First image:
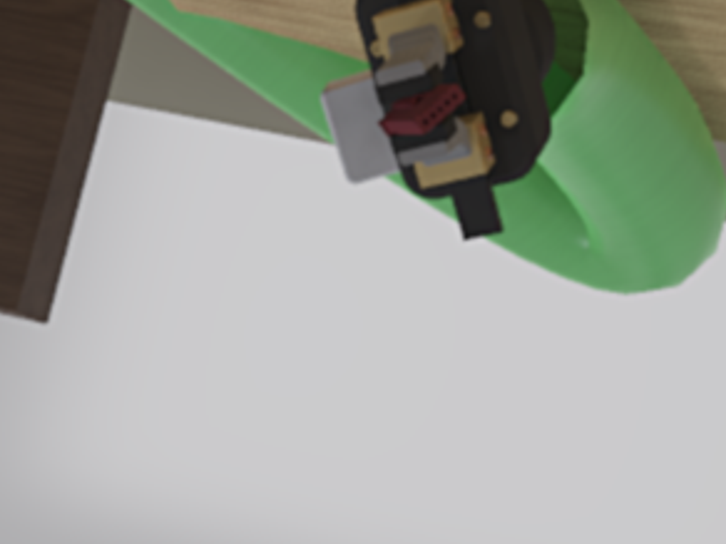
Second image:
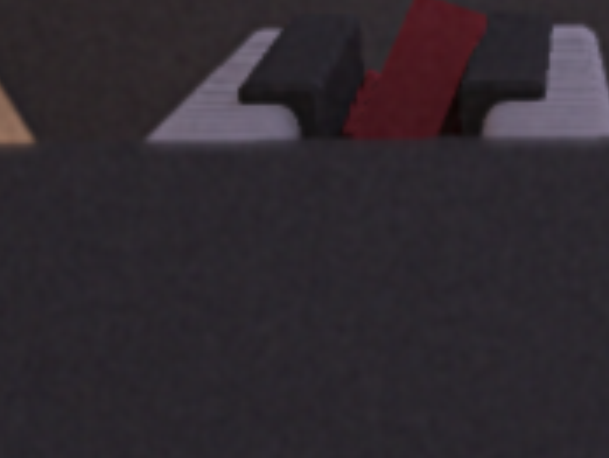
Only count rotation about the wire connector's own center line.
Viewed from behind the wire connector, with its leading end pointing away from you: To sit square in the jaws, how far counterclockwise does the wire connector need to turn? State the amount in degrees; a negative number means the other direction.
+20
